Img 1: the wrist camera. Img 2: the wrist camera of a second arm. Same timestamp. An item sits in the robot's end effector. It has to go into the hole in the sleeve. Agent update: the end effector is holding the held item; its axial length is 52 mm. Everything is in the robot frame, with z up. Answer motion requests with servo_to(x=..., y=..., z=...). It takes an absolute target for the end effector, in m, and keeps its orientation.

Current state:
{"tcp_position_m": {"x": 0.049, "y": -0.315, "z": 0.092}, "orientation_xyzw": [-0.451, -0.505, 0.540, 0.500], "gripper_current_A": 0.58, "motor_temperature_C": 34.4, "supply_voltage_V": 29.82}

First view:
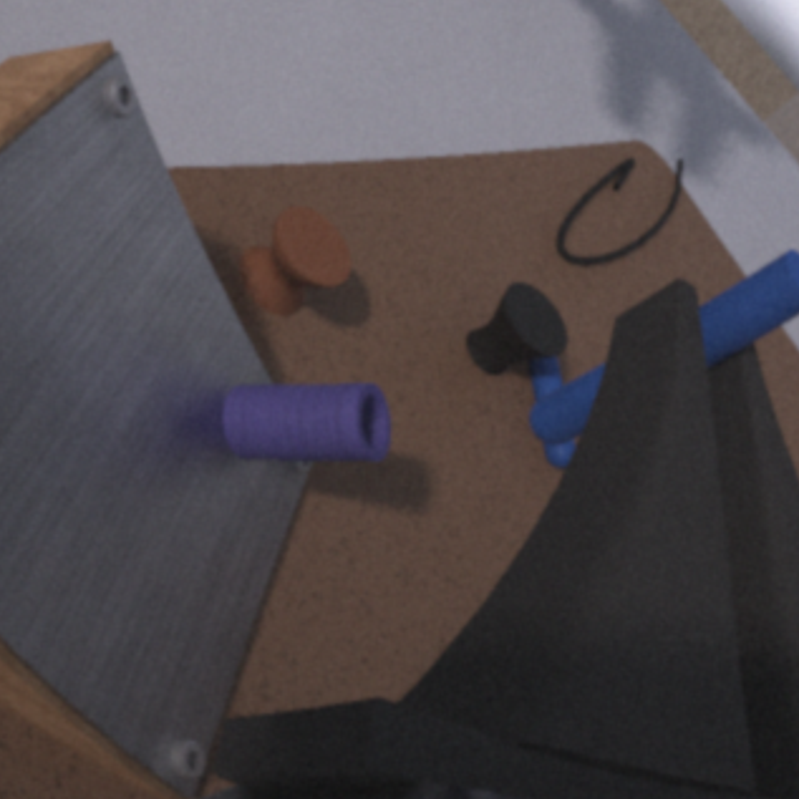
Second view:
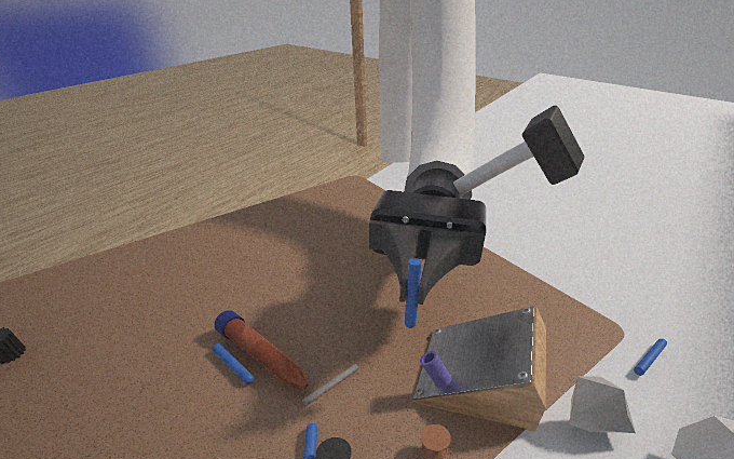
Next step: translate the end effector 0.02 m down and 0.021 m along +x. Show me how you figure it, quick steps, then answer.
Now at {"x": 0.049, "y": -0.315, "z": 0.092}
Move by {"x": 0.021, "y": 0.000, "z": -0.020}
x: 0.049 + 0.021 = 0.070
y: -0.315 + 0.000 = -0.315
z: 0.092 - 0.020 = 0.072
Answer: servo_to(x=0.070, y=-0.315, z=0.072)
